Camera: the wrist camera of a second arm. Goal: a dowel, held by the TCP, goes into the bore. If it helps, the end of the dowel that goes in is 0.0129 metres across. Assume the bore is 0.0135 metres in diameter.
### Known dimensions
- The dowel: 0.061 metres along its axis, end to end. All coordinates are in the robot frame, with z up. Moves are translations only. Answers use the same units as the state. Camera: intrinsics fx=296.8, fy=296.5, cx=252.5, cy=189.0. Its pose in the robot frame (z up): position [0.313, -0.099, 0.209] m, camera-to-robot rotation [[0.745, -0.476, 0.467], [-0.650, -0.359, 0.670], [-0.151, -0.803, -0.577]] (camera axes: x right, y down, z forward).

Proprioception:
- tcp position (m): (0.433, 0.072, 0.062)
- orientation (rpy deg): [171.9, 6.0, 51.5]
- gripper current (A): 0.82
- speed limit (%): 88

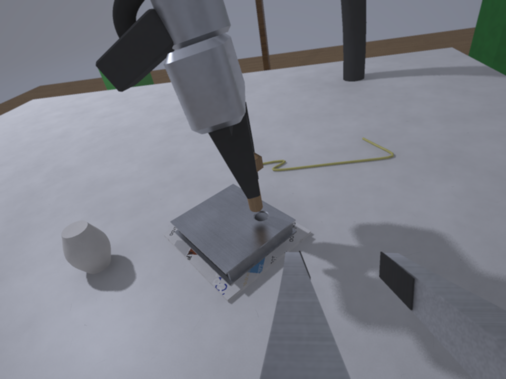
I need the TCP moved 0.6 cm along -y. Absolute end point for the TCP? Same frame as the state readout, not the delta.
(0.433, 0.066, 0.062)
